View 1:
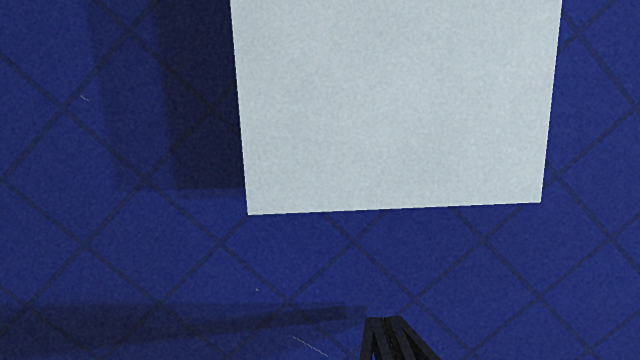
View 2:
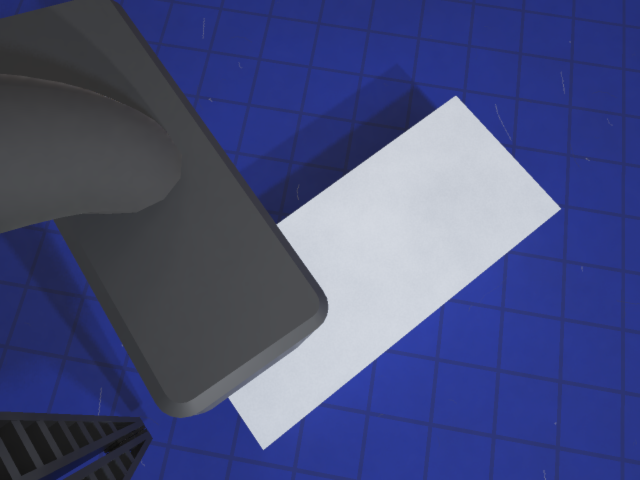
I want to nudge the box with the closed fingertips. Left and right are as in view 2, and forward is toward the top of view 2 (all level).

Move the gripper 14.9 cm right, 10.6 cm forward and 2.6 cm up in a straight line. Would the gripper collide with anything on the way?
Yes.
